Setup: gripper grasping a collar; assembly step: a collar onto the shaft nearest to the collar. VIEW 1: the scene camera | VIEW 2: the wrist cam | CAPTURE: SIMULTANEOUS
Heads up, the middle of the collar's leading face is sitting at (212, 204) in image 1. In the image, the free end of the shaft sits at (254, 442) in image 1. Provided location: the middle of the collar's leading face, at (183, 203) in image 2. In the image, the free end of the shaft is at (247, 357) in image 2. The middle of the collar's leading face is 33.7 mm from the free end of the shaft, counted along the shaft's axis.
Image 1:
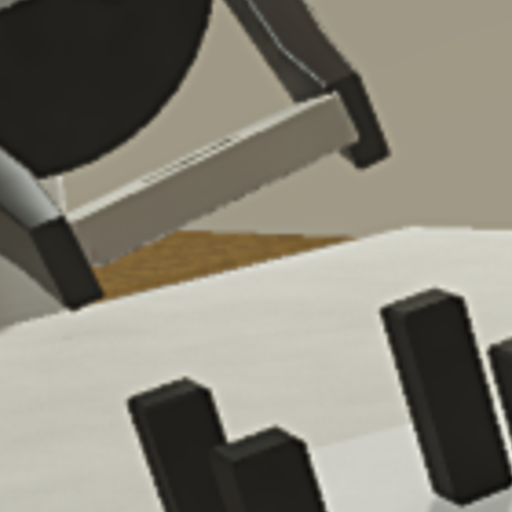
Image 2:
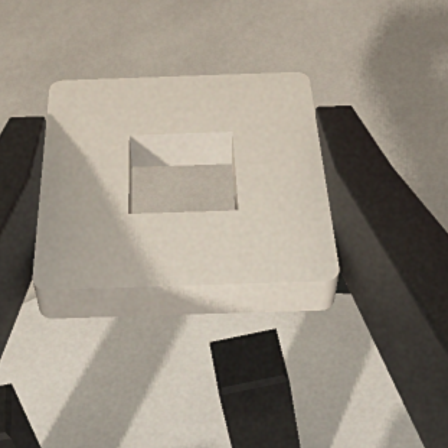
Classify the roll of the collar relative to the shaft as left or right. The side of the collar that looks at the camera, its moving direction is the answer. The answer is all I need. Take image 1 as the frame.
left
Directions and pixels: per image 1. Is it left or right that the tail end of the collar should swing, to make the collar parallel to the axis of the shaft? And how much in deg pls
right, 10 degrees
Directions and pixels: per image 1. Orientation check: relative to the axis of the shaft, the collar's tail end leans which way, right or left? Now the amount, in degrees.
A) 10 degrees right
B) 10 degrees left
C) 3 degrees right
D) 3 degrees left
B
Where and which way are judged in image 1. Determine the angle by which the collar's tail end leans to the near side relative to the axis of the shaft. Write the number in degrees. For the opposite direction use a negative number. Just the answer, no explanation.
-7
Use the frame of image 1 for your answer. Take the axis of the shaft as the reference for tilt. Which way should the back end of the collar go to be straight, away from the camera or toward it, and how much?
Toward the camera, 7 degrees.
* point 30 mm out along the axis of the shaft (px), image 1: (188, 239)
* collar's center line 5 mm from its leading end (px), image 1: (195, 170)
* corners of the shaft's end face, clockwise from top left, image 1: (212, 448), (275, 425), (297, 437), (233, 461)
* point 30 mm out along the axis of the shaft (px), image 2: (219, 221)
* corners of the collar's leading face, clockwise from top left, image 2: (55, 112), (305, 104), (336, 311), (38, 320)
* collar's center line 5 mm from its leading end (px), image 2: (182, 179)
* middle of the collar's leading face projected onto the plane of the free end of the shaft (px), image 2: (219, 358)
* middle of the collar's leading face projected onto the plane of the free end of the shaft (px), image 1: (286, 433)
